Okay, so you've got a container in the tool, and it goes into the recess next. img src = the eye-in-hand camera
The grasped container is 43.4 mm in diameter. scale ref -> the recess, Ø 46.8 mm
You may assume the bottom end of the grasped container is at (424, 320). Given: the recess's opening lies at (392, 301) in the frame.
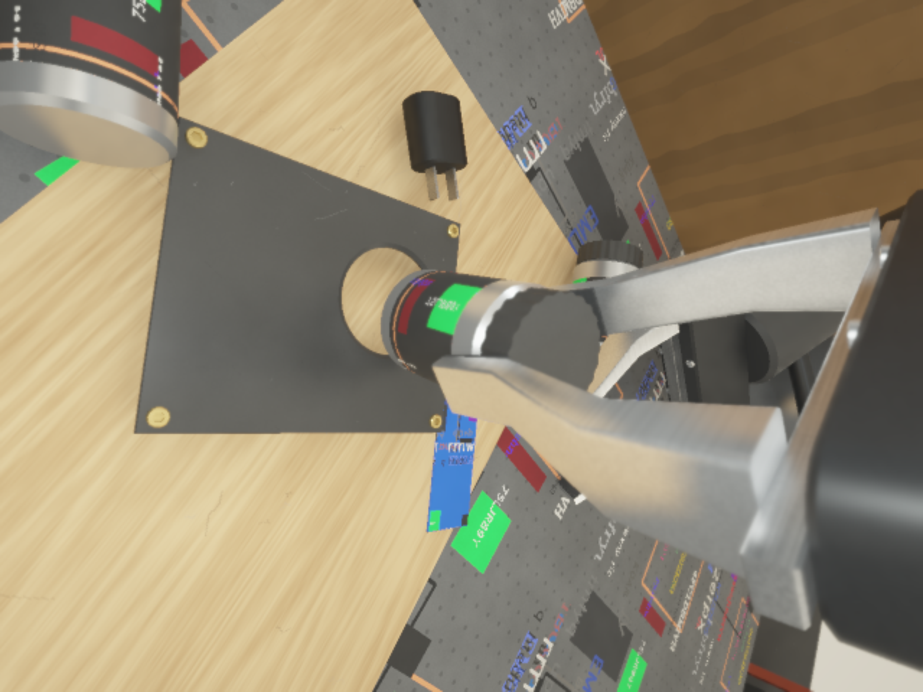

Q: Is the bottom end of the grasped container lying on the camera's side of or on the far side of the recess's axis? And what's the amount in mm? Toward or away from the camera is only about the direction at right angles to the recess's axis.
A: far side, 5.2 mm
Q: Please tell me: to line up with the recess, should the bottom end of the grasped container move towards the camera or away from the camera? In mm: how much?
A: towards, 5.2 mm
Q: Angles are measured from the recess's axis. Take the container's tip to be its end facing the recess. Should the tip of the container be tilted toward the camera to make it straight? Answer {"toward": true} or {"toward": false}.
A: {"toward": true}
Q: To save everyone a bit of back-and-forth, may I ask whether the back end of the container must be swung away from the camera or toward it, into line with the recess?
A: Away
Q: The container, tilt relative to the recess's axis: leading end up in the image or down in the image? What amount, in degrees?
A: up, 11°
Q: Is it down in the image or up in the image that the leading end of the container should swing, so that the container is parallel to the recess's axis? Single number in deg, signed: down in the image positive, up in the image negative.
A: 11
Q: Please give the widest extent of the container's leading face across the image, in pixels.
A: 93 px
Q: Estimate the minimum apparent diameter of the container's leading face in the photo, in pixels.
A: 78 px
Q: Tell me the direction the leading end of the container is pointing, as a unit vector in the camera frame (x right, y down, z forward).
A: [-0.60, -0.20, 0.78]
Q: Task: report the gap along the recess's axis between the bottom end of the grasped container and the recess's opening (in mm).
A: 15.0 mm
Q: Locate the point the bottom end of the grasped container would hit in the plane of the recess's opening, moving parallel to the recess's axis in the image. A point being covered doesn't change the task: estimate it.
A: (404, 322)
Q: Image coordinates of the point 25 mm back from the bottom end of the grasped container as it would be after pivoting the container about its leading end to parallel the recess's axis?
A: (464, 318)
